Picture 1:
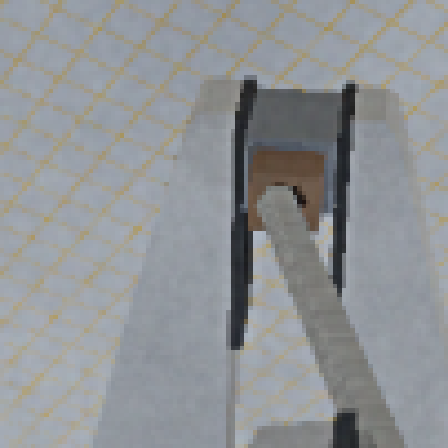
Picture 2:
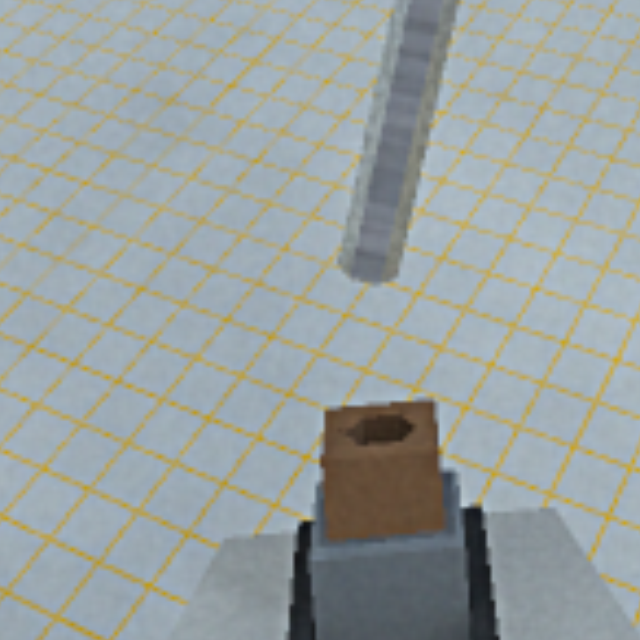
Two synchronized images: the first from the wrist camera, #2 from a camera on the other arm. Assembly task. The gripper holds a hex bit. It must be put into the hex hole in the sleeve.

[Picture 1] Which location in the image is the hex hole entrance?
x=284, y=204

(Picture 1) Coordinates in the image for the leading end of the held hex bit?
x=276, y=202

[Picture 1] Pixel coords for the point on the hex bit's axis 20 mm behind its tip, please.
x=311, y=287

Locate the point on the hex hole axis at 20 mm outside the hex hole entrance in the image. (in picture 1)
x=269, y=285

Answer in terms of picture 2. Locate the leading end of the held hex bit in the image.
x=366, y=274

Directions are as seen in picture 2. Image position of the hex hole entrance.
x=380, y=425

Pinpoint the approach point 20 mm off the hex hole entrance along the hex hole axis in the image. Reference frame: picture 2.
x=360, y=193

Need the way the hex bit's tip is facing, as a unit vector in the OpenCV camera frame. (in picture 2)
[-0.22, 0.96, 0.16]

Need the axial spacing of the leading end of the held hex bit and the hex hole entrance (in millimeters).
10.9 mm

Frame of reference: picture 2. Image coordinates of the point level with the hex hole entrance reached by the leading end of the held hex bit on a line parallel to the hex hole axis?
x=376, y=392

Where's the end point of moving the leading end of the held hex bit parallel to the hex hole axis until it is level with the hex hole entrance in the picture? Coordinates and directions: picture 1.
x=284, y=163

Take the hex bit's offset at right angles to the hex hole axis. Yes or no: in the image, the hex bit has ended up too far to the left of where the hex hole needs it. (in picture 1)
Yes

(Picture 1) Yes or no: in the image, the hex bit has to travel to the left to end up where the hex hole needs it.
No

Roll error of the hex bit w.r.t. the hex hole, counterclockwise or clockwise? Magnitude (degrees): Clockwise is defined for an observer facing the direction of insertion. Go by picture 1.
Unclear from this view: probably between 15° clockwise and 15° counterclockwise. I'd look again from closer, or from another side.

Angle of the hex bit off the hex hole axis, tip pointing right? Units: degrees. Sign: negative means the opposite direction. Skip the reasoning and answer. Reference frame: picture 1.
-16

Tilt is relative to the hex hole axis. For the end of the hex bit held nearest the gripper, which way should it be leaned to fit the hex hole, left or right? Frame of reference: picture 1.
left

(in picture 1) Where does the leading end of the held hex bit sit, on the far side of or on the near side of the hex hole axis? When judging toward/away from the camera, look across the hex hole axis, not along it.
Near side

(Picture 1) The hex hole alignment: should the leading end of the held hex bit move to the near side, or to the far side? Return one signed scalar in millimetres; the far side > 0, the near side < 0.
6.0

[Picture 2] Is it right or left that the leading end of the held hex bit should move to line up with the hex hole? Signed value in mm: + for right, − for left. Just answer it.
0.1

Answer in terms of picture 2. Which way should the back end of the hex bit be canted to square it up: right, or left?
It should be canted left.

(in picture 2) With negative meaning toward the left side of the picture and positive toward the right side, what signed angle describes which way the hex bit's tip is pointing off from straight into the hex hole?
-16°
